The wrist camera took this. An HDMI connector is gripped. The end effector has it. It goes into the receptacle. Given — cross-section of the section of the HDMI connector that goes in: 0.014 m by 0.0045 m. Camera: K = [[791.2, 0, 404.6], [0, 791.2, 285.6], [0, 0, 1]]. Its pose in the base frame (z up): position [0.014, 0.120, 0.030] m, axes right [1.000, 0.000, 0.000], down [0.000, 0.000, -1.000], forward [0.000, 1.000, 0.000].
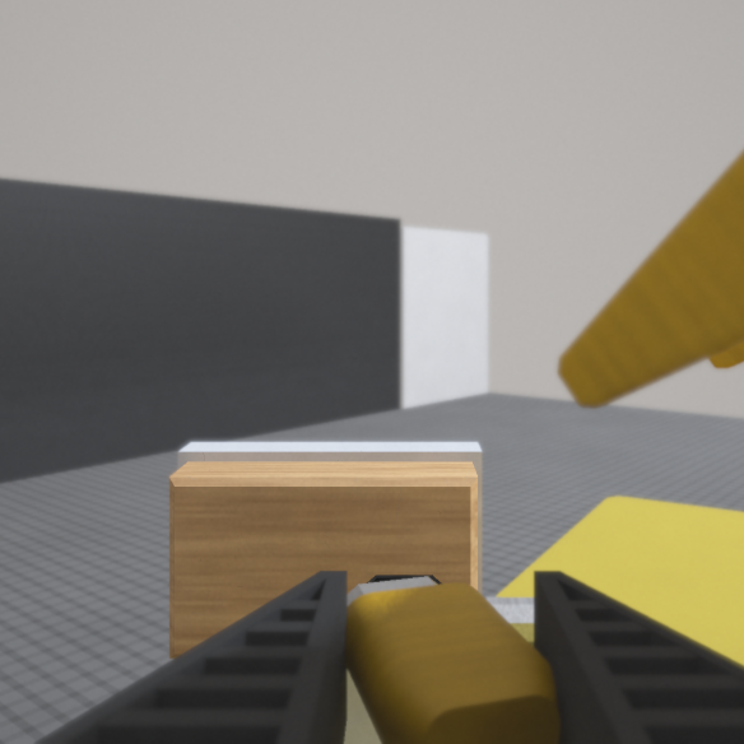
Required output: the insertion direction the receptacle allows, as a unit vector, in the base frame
[0.00, 1.00, 0.00]
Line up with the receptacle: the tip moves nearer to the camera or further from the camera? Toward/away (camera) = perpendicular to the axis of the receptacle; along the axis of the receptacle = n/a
Further
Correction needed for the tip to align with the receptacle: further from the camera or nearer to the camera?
Further
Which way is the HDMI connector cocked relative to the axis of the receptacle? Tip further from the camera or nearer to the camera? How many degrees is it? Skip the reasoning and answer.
0°
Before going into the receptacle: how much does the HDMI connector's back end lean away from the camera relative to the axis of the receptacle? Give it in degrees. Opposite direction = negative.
0
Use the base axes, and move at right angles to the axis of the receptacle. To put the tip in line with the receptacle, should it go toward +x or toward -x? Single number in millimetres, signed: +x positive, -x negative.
1.5
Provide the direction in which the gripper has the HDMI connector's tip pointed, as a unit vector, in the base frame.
[-0.29, 0.96, 0.01]
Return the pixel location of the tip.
(392, 596)
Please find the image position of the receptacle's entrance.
(404, 591)
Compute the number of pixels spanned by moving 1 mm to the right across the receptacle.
5.5
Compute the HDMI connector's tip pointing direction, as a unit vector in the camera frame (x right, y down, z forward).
[-0.29, -0.01, 0.96]
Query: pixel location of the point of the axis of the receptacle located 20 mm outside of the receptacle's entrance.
(403, 639)
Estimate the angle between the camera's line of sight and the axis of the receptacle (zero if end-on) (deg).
21°
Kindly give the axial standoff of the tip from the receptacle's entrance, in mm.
38.4 mm
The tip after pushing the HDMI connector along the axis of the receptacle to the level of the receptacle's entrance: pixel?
(396, 514)
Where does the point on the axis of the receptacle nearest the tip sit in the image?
(403, 700)
